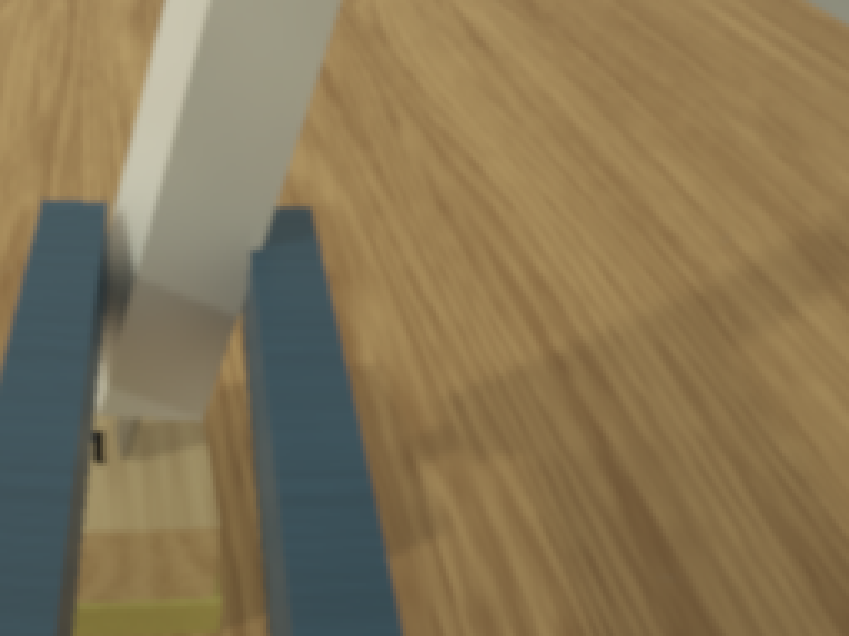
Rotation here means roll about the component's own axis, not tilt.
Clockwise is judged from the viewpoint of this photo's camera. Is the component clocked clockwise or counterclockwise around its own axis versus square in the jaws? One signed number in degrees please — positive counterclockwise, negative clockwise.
11
